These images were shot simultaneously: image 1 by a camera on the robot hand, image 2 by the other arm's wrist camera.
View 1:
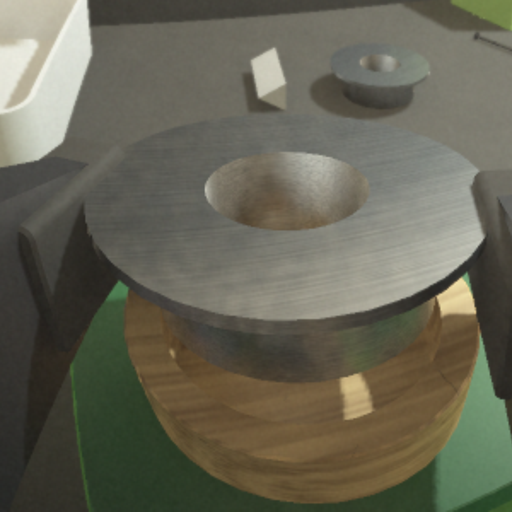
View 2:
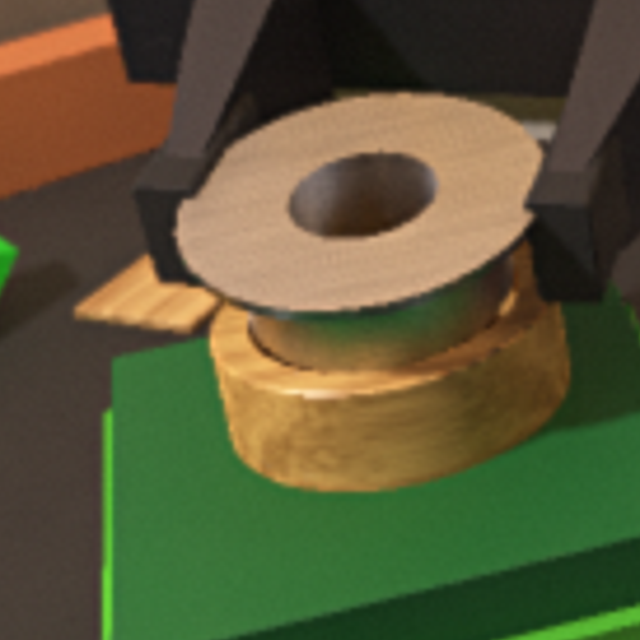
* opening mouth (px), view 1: [300, 308]
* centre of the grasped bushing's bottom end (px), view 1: [295, 285]
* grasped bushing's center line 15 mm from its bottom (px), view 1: [288, 199]
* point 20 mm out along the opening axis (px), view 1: [295, 209]
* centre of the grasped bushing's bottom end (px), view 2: [382, 286]
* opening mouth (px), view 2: [384, 301]
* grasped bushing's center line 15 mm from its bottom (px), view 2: [365, 205]
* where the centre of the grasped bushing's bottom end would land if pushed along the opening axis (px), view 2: [386, 306]
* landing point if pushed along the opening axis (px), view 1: [296, 300]
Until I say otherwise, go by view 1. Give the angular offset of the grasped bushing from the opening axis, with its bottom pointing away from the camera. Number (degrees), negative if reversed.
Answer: -10
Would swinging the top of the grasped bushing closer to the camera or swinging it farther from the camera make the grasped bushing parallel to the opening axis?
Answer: closer
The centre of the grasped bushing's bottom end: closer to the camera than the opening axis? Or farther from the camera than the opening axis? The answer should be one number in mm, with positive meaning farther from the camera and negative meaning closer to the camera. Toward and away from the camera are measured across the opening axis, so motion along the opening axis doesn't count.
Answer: 1.6
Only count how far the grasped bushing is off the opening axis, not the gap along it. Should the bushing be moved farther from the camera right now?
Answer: No
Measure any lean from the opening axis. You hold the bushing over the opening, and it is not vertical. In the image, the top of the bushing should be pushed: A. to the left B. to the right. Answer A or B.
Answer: B
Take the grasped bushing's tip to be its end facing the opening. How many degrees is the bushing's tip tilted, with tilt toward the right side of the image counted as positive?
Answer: 2°
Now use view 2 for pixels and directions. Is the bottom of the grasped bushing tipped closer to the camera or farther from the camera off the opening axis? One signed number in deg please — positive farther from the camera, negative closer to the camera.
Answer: 10
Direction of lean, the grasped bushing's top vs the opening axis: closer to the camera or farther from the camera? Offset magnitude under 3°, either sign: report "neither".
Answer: closer
